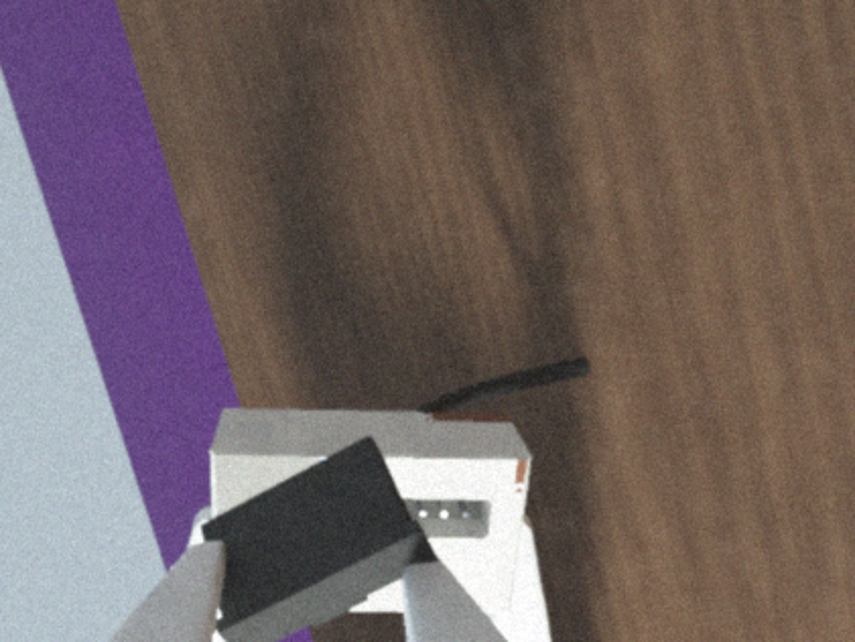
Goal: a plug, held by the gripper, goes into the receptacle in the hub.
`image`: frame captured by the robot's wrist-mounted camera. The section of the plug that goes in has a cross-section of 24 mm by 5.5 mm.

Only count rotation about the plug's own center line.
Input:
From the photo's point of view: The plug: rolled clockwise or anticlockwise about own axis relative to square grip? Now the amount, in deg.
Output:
Anticlockwise, 25.8°

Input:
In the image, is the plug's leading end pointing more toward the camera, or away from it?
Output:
Away

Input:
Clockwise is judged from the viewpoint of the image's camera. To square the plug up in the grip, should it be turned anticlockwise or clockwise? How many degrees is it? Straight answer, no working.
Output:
Clockwise, 25.8°

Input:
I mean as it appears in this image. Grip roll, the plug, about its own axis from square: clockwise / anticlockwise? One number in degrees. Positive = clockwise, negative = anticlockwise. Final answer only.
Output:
-25.8

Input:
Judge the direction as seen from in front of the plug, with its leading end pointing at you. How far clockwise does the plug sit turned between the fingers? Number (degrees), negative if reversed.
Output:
+25.8
